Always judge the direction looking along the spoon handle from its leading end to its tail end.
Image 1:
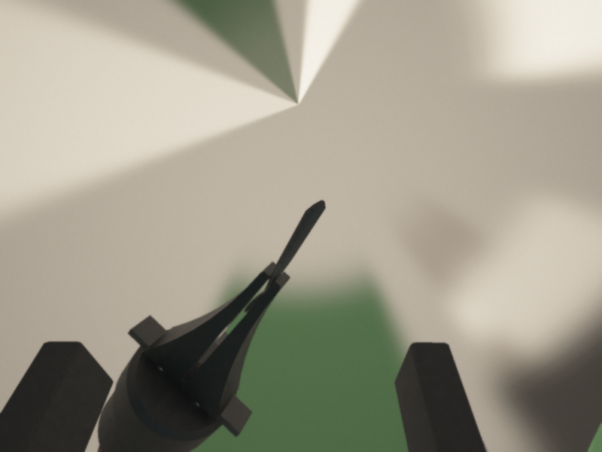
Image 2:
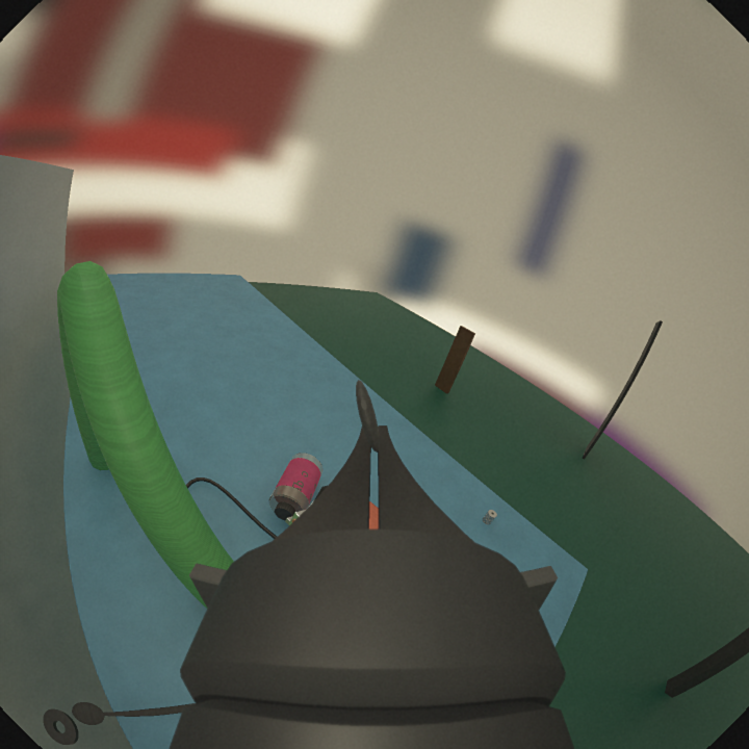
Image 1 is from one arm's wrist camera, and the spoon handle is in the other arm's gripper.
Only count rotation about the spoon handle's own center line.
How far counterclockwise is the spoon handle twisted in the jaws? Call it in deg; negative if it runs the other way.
-14
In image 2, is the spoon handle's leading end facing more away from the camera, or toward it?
Away
